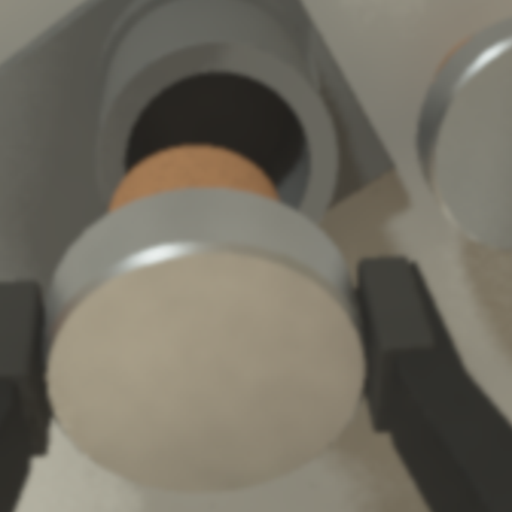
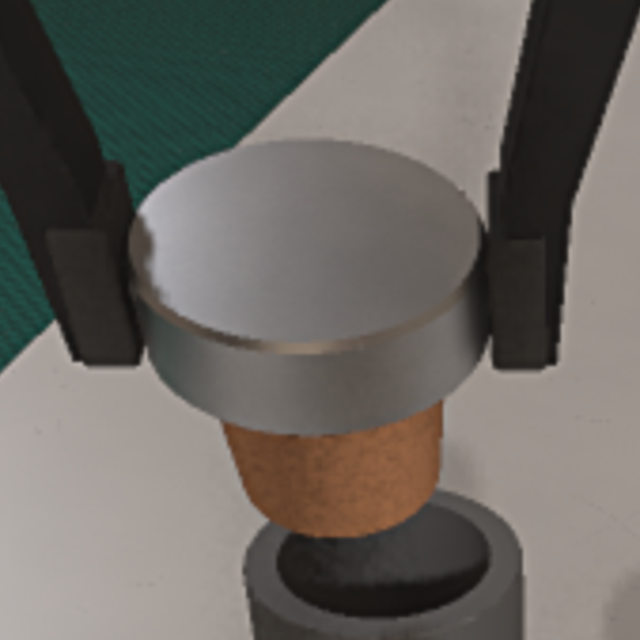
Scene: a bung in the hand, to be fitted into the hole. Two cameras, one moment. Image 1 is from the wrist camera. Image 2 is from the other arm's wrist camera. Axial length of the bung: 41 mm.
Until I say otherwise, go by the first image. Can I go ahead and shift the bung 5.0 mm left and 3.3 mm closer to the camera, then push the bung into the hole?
Not yet. That move goes the wrong way. Tilt the bung's back end 11° closer to the camera, pivoting on its leading end. Shift the bung 5.0 mm right and 3.3 mm closer to the camera. Then slide it straight in.
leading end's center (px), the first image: (195,226)
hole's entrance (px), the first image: (217,168)
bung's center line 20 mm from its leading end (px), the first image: (200,297)
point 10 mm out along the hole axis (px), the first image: (220,187)
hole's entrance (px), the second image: (385,556)
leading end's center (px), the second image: (342,468)
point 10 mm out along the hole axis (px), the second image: (380,502)
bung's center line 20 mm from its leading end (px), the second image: (326,362)
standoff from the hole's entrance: 18.2 mm
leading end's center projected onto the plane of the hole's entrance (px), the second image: (352,568)
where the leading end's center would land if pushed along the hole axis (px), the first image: (192,189)

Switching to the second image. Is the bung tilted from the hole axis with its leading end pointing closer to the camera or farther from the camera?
farther

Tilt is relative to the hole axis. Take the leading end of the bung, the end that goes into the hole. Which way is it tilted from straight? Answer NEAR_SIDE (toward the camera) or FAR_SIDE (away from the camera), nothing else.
FAR_SIDE
